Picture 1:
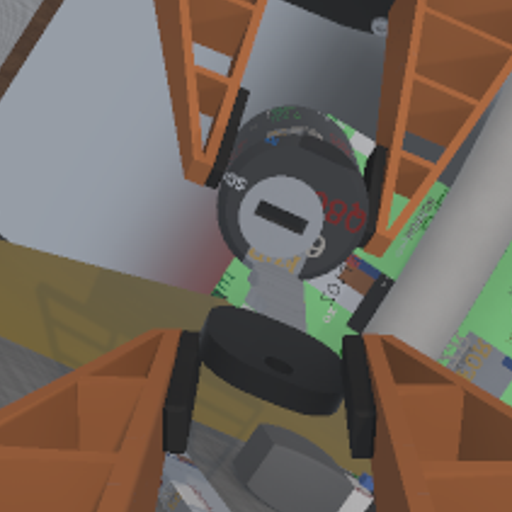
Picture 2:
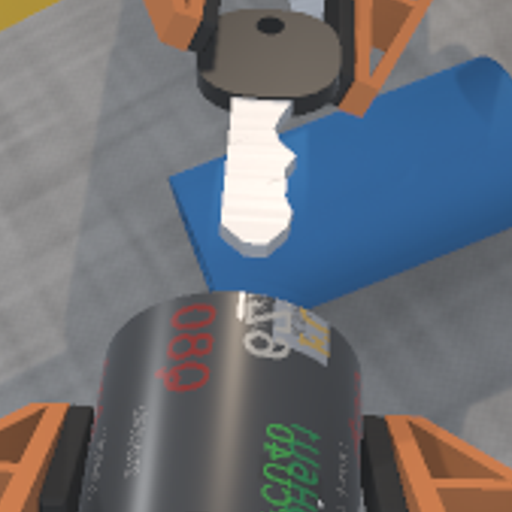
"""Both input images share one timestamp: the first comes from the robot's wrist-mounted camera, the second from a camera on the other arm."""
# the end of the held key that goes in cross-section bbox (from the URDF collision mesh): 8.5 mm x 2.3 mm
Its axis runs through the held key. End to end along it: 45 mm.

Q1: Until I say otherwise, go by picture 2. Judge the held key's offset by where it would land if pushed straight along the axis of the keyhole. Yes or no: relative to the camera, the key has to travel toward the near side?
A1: Yes

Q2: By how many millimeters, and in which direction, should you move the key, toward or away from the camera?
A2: 3.1 mm toward the camera
